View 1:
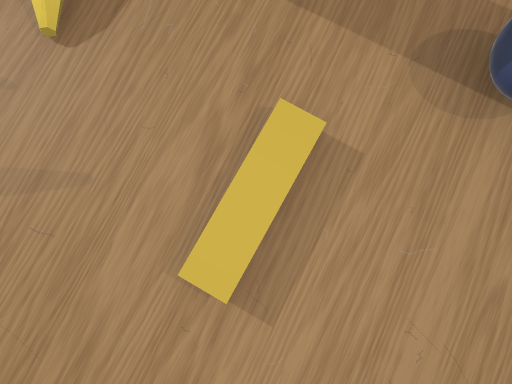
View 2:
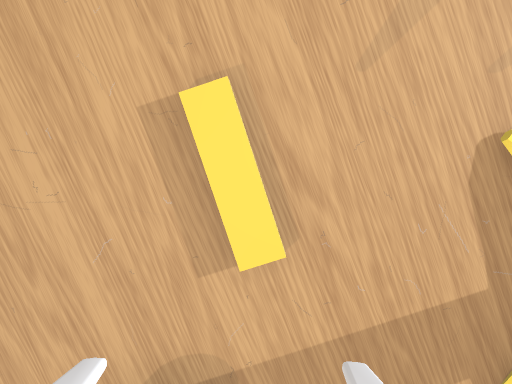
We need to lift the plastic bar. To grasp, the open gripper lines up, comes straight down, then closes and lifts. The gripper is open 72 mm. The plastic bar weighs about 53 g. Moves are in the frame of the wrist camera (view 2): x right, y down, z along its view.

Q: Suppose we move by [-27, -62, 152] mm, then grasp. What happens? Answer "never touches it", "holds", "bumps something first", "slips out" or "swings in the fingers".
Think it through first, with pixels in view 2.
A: Open fingertips: [147, 178] and [255, 179]
Their height above the table: 5 mm
Way in: a finger hits the plastic bar at [256, 178].
Answer: bumps something first

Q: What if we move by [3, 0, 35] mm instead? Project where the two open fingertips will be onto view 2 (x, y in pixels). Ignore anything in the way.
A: [145, 326] and [330, 329]
